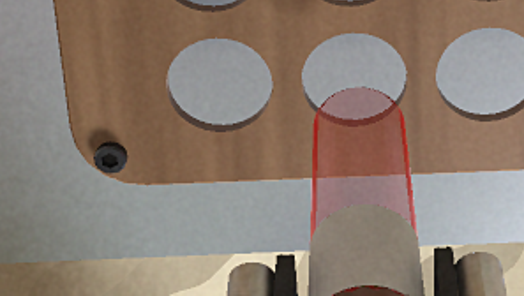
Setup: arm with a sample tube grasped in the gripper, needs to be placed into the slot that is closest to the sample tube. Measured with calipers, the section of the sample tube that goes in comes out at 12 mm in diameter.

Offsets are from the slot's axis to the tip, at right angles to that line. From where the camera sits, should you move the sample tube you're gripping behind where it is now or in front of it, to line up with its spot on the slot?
In front
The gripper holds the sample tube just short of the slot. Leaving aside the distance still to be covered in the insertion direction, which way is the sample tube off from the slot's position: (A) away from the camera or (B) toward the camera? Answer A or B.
A
